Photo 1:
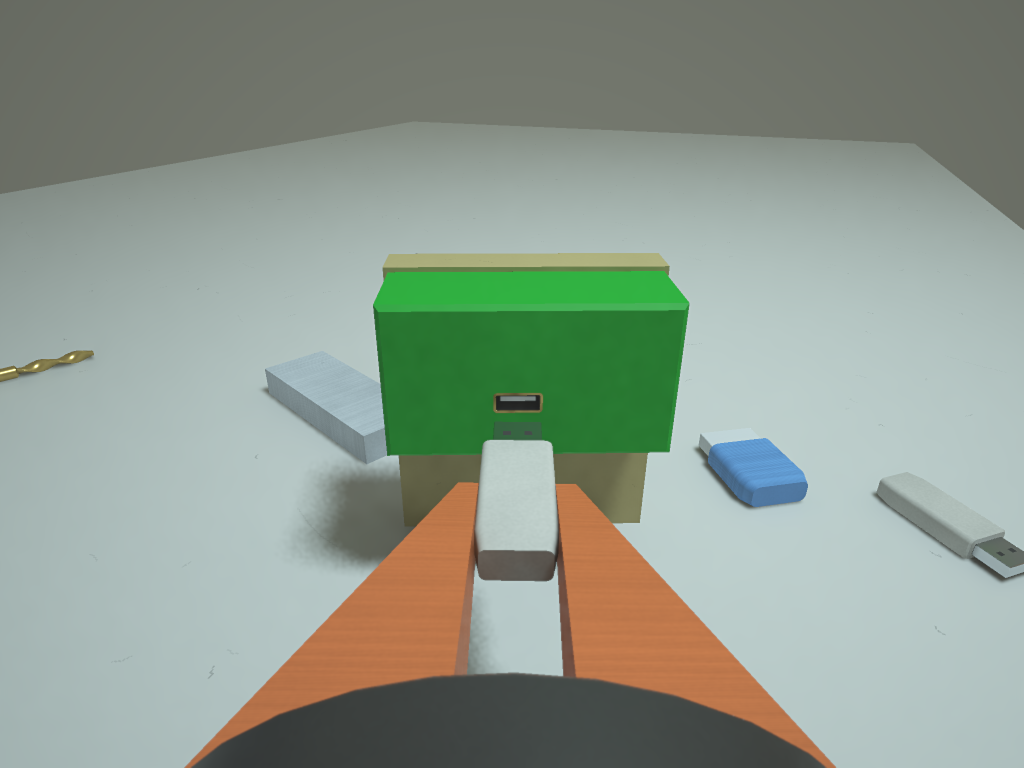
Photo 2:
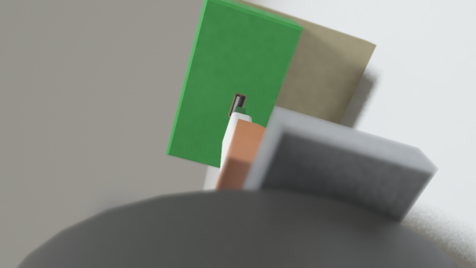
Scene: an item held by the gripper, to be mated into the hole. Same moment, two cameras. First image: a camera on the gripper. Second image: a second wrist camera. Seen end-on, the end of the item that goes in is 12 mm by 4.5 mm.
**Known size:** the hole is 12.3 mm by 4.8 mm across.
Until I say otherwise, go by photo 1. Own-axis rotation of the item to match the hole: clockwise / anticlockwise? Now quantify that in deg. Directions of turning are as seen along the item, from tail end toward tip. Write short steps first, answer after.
Across its tip, its midline runs from (494, 428) to (541, 429)
Matched to the hole, that would run from (494, 428) to (541, 429)
So it's rolled about 0°
So: 0°

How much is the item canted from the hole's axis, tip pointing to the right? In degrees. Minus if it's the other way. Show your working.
Tip at (517, 429)
50 mm back along its center line: (516, 565)
If it were straight, that would be at (527, 564)
The difference has a component of 11.6 px to the left
At about 5.32 px/mm, that's 11.6 / 5.32 = 2.2 mm
Its tail end leans asin(2.2 / 50) = 3° that way, so its tip points to the right
So: 3
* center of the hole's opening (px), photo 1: (518, 402)
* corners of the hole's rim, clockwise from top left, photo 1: (495, 395), (540, 395), (540, 410), (495, 410)
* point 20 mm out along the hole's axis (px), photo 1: (521, 441)
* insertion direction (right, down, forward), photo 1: [-0.03, -0.45, 0.89]
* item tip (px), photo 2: (236, 118)
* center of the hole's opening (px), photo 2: (237, 106)
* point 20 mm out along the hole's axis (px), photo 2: (237, 122)
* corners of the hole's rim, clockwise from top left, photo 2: (236, 93), (245, 96), (238, 118), (229, 116)
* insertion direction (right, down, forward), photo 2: [-0.01, -0.42, 0.91]
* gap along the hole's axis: 14.4 mm
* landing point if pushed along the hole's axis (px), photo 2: (236, 107)
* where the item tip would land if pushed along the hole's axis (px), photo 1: (515, 402)

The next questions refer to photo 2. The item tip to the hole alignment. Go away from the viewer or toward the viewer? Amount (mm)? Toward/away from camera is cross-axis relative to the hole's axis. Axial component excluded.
toward, 0.6 mm

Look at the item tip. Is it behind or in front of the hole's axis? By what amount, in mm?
behind, 0.6 mm

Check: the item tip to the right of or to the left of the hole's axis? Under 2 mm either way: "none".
none
